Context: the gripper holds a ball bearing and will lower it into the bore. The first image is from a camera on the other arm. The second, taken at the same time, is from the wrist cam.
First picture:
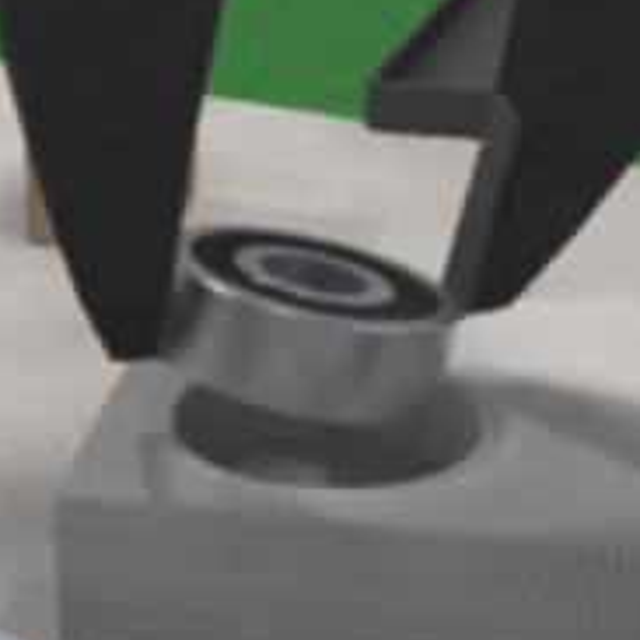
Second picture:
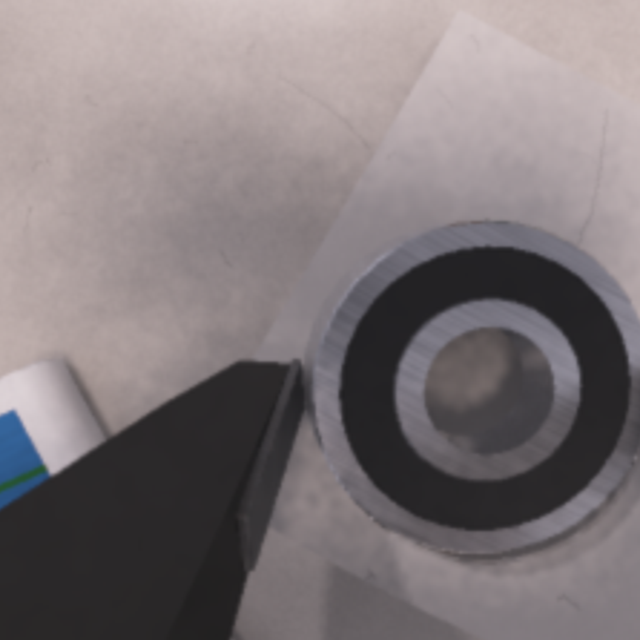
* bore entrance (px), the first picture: [326, 417]
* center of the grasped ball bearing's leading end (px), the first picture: [290, 362]
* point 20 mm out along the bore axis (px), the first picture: [332, 280]
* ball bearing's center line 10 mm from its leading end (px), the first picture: [308, 294]
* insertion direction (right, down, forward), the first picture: [0.06, 0.88, 0.48]
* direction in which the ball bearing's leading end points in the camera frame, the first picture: [-0.17, 0.88, 0.43]
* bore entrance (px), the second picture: [487, 418]
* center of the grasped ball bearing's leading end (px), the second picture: [464, 377]
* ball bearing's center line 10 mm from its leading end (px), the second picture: [483, 387]
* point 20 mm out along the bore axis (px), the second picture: [489, 447]
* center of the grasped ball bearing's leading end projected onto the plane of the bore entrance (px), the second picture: [464, 371]
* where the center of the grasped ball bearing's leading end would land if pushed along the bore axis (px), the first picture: [289, 401]
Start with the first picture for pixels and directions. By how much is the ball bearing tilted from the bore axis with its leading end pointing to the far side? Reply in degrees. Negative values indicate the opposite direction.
-5
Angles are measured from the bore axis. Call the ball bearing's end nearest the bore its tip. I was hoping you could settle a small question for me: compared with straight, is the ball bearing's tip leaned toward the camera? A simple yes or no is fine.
Yes
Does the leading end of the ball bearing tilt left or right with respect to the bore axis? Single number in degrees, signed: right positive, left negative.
-13
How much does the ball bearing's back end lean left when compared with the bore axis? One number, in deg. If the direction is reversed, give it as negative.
-13
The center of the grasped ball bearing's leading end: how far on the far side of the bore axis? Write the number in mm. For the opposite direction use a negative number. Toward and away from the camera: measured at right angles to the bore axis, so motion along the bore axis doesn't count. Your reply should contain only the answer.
5.0
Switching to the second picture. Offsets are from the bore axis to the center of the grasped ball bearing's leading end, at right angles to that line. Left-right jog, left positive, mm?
-3.0 mm
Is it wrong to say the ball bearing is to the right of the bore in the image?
Yes
